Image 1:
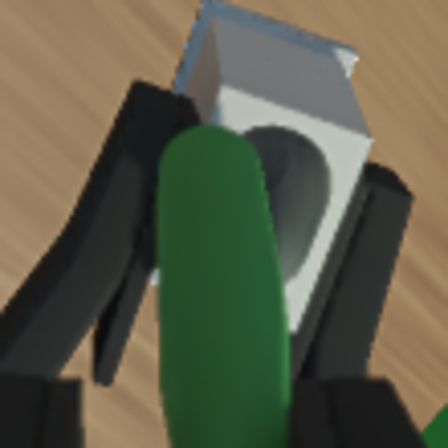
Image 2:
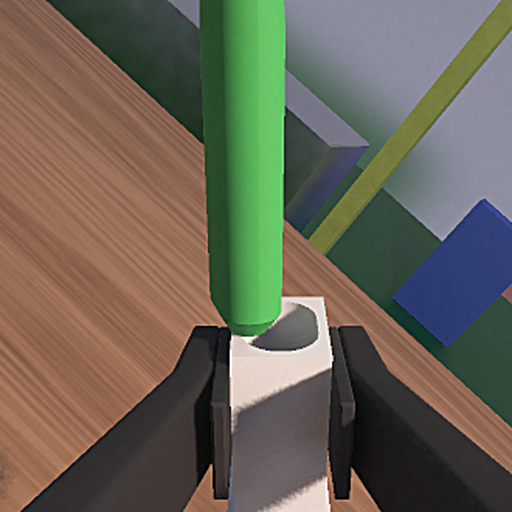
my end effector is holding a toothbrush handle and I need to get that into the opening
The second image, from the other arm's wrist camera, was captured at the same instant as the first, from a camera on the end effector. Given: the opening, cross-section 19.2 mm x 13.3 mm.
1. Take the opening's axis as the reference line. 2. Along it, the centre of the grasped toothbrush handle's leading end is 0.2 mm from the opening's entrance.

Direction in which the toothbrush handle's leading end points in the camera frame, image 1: [-0.03, -0.44, 0.90]
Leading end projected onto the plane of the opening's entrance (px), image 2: (245, 324)
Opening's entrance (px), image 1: (259, 212)
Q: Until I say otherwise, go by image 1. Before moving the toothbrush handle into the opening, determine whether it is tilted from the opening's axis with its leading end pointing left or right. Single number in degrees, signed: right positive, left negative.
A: 0.0
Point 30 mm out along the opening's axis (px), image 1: (276, 307)
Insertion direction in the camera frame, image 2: [0.00, 0.86, 0.51]
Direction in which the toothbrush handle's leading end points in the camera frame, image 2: [0.00, 0.86, 0.51]
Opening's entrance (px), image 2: (279, 324)
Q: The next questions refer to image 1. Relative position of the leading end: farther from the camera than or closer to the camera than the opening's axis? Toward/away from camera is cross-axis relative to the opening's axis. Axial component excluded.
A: Closer
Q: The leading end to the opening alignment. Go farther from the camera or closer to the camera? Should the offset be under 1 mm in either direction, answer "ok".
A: Farther
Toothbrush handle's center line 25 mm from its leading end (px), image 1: (214, 268)
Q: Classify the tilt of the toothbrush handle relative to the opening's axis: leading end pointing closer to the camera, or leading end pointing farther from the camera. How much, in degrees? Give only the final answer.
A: 0.0 degrees
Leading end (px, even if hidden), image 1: (207, 192)
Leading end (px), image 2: (245, 323)
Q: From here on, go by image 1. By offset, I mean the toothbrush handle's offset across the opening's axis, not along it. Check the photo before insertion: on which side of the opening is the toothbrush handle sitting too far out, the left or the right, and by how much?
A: The left, 5 mm
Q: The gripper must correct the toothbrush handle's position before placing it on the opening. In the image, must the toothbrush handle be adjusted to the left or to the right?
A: To the right
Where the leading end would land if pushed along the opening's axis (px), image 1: (207, 192)
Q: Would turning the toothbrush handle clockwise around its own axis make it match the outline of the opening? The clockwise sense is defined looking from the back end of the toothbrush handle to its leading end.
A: Yes
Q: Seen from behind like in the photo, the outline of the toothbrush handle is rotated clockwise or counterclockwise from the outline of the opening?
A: counterclockwise
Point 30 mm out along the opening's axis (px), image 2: (281, 152)
